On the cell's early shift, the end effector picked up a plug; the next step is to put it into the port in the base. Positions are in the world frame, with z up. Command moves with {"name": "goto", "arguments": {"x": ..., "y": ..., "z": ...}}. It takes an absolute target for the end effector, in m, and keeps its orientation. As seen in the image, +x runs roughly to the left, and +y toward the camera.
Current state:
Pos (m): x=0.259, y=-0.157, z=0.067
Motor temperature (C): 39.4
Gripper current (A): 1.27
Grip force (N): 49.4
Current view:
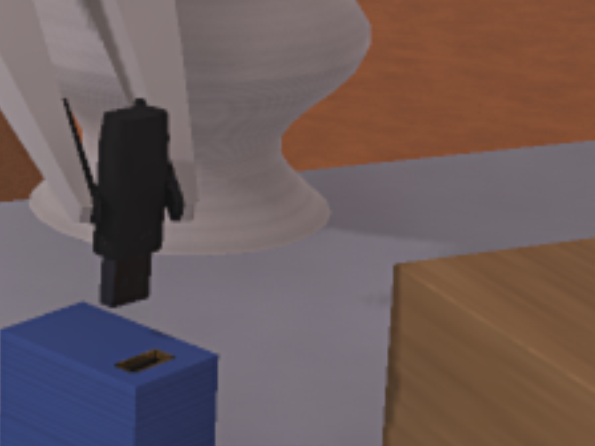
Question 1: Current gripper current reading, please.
1.27 A
